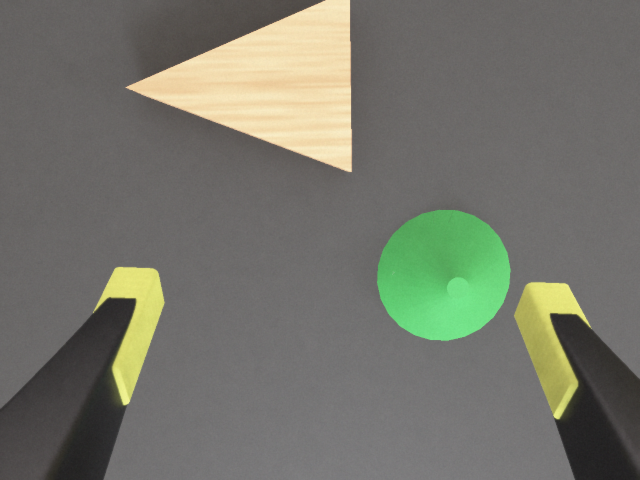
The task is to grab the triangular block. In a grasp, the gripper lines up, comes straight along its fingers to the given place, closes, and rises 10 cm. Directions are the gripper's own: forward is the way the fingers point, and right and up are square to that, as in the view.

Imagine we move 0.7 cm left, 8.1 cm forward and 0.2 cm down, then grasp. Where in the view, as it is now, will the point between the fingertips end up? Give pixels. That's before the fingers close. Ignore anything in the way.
(315, 137)

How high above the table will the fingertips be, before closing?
1.2 cm

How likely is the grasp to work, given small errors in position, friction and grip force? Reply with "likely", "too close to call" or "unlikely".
too close to call
